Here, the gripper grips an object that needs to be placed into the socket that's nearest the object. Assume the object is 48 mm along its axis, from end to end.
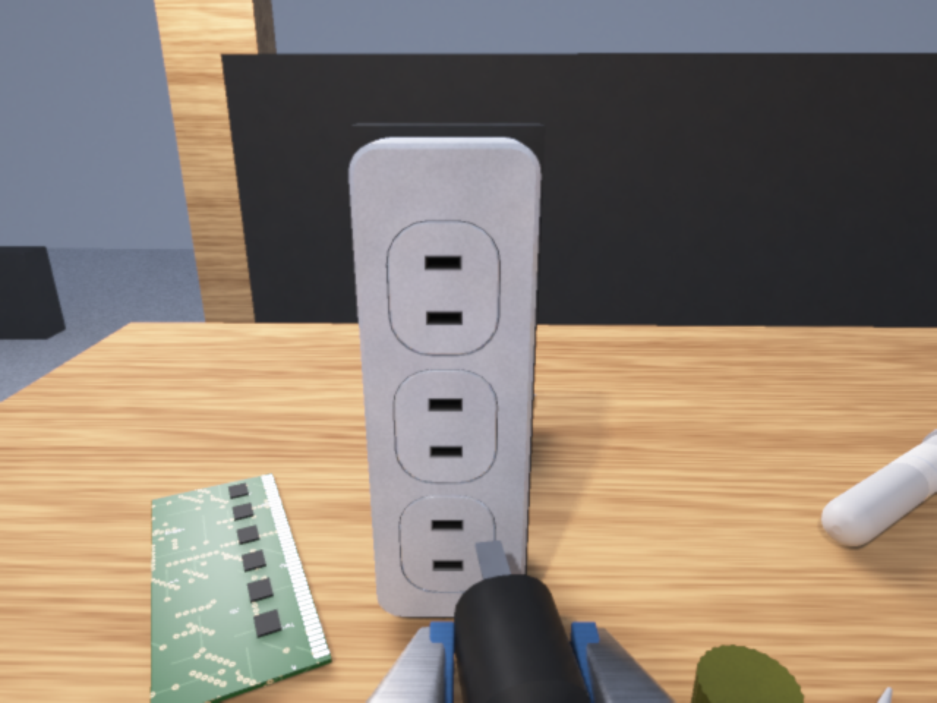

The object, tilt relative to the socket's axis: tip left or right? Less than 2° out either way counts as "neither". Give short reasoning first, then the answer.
Tip at [487, 563]
30 mm back along its center line: [513, 665]
If it were straight, that would be at [491, 663]
The difference has a component of 22.4 px right
At about 4.92 px/mm, that's 22.4 / 4.92 = 4.6 mm
Its back end leans asin(4.6 / 30) = 9° that way, so its tip points left
Final answer: Left

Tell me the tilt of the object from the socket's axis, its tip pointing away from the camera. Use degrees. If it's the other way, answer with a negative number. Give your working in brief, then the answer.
If it were straight, the object would be seen about 40° from end-on
It's seen about 43° from end-on
Its back end leans 43 - 40 = 3° farther from the camera, so its tip points closer to the camera
Final answer: -3

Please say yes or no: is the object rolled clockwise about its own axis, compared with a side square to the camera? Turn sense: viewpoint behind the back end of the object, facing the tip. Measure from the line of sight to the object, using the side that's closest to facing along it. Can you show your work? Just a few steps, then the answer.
Across its tip, its midline runs from [474, 564] to [499, 562]
Square to the camera, that would run from [475, 566] to [499, 559]
So it's rolled about 12° clockwise
Final answer: Yes

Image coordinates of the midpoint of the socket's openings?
[447, 545]

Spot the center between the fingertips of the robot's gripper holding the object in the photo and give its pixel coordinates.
[512, 632]

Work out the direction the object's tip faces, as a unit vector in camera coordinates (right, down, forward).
[-0.15, -0.39, 0.91]

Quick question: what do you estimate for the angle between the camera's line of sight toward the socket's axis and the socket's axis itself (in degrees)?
38°

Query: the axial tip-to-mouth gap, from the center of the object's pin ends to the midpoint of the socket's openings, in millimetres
8.5 mm

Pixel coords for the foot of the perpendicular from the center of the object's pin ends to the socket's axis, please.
[446, 568]

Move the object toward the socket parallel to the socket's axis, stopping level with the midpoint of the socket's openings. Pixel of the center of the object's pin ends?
[486, 541]
